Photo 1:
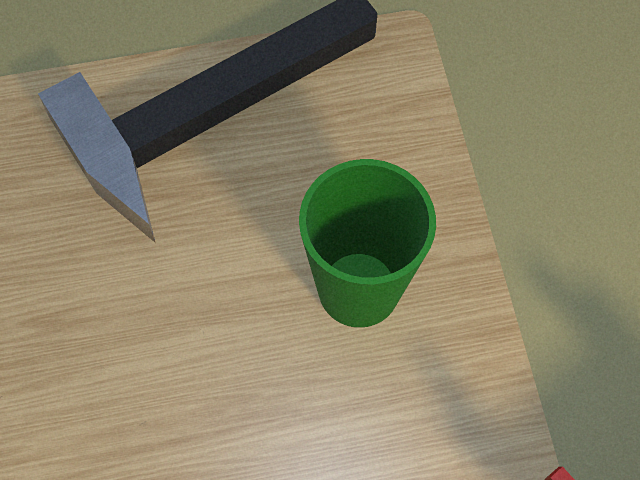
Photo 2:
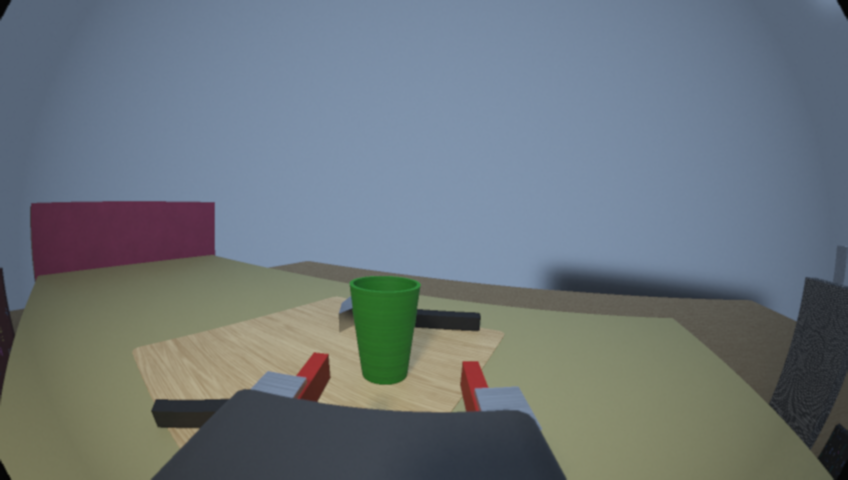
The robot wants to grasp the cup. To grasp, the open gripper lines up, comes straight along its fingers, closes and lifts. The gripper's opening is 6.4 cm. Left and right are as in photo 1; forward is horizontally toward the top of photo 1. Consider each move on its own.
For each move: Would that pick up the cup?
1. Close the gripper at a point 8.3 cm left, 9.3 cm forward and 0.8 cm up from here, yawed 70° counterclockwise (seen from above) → No.
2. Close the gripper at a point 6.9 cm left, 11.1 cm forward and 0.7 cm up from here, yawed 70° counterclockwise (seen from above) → No.
